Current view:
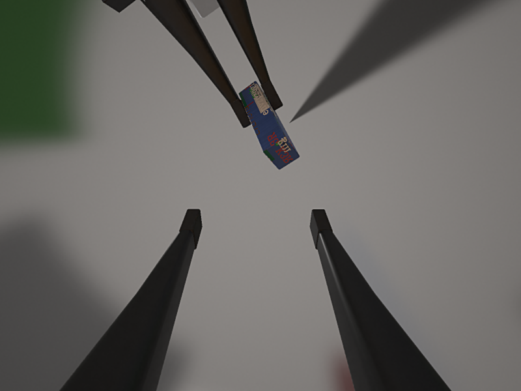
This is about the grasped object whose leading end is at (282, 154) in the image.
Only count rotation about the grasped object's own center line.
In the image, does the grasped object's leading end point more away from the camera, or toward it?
Toward
